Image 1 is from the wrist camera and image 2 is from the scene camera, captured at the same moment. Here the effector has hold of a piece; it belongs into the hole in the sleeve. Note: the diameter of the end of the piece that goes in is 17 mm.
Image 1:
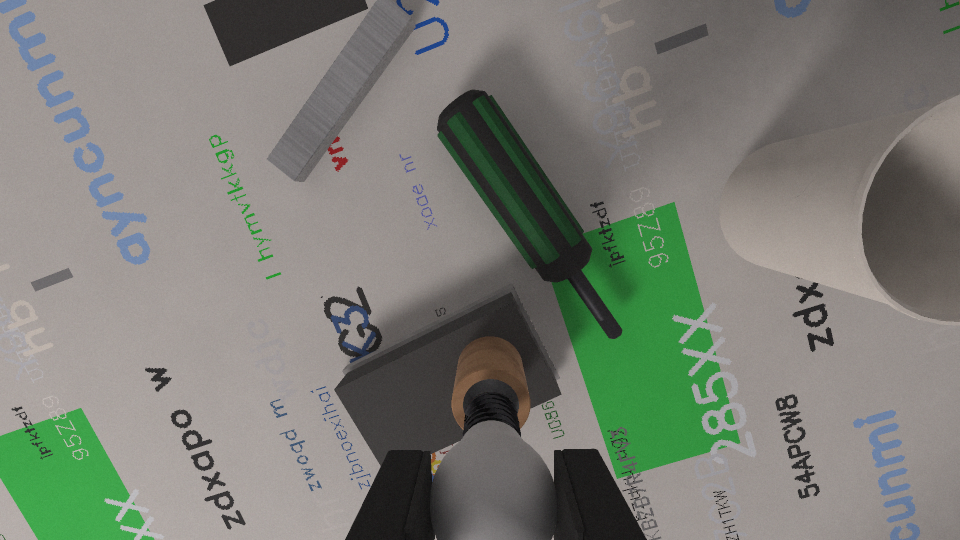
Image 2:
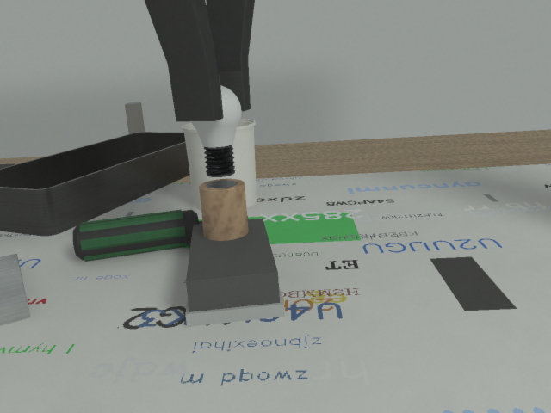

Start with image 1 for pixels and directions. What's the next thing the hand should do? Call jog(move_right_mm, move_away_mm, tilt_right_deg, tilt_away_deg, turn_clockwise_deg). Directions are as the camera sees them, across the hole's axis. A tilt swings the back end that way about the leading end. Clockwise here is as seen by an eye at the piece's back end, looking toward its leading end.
jog(0.0, 0.0, 0, 0, 0)
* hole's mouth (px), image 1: [490, 405]
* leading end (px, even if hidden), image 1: [491, 415]
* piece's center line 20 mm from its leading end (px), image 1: [492, 456]
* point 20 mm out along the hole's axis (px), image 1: [491, 442]
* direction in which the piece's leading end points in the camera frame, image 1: [0.03, -0.17, 0.98]
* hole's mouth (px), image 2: [221, 184]
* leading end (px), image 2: [220, 173]
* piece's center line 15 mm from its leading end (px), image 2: [218, 148]
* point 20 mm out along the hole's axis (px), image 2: [218, 149]
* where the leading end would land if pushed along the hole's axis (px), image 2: [221, 184]
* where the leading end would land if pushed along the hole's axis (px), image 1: [490, 405]
